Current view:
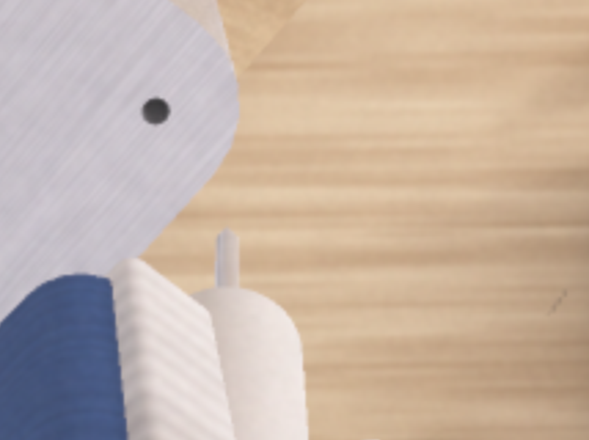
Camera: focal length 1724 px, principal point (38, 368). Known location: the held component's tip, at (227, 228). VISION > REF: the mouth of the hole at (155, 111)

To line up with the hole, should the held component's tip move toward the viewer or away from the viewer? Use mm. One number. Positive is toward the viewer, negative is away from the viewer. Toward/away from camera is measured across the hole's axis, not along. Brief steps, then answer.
Leading end at (227, 228), hole at (155, 111)
Gap along the axis ≈ 19.0 mm
Pushed straight in, it lands at (207, 133)
Its miss has a component of 31.9 px away from the viewer
Scale that way ≈ 9.99 px/mm
Offset = 31.9 / 9.99 = 3.2 mm
Final answer: 3.2
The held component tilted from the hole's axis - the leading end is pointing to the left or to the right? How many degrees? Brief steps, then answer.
Leading end at (227, 228)
20 mm back along its center line: (226, 332)
If it were straight, that would be at (253, 354)
The difference has a component of 23.1 px to the left
At about 13.83 px/mm, that's 23.1 / 13.83 = 1.7 mm
Its rear end leans asin(1.7 / 20) = 5° that way, so its leading end points to the right
Final answer: Right, 5 deg
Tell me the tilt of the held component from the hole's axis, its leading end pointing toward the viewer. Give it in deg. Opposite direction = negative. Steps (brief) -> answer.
If it were straight, the held component would be seen about 28° from end-on
It's seen about 22° from end-on
Its rear end leans 28 - 22 = 6° toward the viewer, so its leading end points away from the viewer
Final answer: -6
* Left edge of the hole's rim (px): (141, 114)
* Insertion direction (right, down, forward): [0.00, -0.53, 0.85]
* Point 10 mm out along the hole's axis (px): (162, 157)
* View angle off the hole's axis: 24 deg
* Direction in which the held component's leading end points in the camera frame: [0.10, -0.45, 0.89]
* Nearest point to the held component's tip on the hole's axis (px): (169, 204)
